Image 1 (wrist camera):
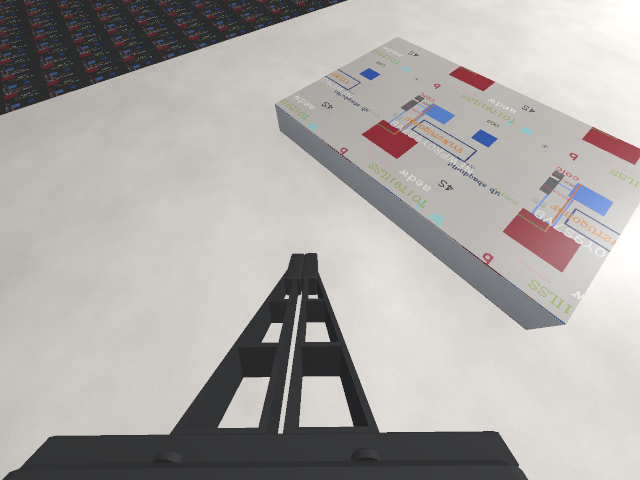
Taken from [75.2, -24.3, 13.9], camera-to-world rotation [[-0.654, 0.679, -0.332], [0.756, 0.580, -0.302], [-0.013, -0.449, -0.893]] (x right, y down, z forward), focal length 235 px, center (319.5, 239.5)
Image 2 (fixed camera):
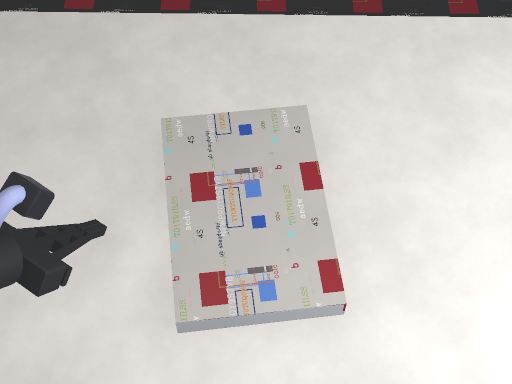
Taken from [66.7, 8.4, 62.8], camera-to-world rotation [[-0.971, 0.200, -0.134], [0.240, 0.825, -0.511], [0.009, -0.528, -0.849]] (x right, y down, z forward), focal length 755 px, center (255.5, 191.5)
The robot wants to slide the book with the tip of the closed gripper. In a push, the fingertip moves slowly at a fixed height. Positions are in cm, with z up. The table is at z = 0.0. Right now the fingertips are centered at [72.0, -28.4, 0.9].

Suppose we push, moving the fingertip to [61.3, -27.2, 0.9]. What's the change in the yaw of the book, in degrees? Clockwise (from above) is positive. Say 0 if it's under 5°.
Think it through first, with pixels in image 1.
The push goes from [304, 260] to [417, 166].
In image 1, it goes mostly right.
The center of mass is at [444, 143].
The push's line passes through the center of mass.
Pushing right, through the center of mass, slides it with almost no turn.
Answer: 0

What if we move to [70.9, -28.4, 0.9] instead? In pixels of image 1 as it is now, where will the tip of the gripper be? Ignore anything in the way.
[317, 247]

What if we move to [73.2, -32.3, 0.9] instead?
[247, 236]
